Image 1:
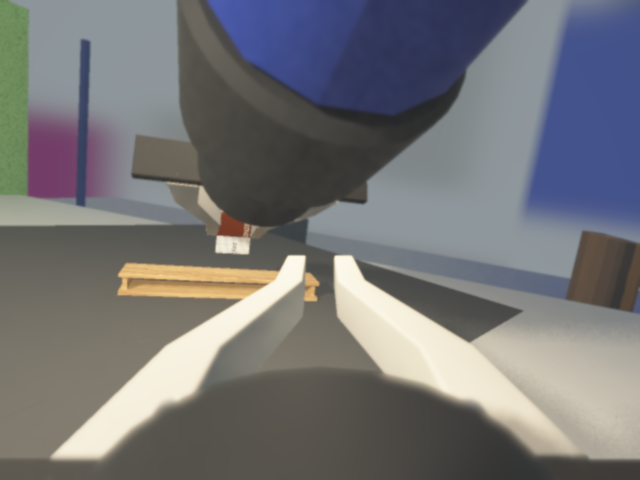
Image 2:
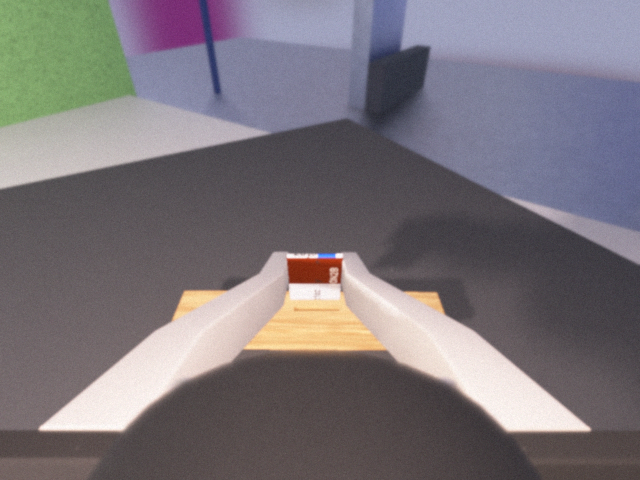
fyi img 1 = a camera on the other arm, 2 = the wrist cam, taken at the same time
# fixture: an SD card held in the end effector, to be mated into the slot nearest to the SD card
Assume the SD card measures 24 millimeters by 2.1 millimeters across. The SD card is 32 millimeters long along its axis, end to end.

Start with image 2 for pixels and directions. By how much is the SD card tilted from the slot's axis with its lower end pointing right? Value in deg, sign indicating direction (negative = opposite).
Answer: 0
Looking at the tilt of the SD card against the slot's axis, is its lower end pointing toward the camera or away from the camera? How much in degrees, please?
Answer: Away, 9°
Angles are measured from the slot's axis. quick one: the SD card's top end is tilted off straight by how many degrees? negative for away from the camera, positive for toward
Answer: +9°
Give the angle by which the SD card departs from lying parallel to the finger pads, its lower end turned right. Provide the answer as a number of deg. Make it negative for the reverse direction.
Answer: 0
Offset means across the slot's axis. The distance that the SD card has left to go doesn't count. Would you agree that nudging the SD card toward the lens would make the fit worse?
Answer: Yes
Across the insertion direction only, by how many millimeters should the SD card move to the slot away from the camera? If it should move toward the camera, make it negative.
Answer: +9 mm
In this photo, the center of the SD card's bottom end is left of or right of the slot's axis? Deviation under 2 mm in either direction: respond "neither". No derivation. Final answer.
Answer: neither
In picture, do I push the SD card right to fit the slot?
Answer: Yes
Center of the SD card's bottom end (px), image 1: (232, 252)
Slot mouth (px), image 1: (230, 273)
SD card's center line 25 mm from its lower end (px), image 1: (235, 221)
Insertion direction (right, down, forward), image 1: [-0.13, 0.98, 0.17]
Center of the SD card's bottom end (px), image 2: (315, 297)
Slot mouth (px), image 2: (316, 308)
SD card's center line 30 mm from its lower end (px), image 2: (314, 258)
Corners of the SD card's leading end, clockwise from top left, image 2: (290, 296), (339, 296), (339, 299), (290, 299)
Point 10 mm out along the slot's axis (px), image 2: (316, 296)
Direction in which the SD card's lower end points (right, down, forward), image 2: [0.00, 0.69, 0.73]
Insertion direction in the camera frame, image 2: [0.00, 0.79, 0.61]
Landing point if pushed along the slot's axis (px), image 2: (314, 321)
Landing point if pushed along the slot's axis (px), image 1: (229, 276)
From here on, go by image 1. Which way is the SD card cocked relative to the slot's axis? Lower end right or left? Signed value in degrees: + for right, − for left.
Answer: -1
